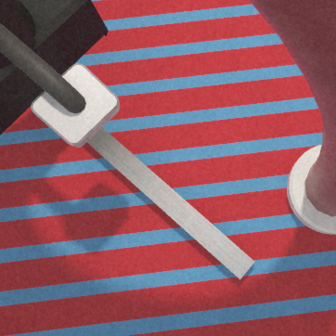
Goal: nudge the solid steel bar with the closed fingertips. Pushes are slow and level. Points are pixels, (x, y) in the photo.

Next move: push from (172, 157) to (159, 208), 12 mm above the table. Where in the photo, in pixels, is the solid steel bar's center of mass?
(161, 193)

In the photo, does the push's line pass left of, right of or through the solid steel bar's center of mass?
Through it

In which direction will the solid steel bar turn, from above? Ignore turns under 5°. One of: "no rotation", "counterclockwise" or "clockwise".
no rotation
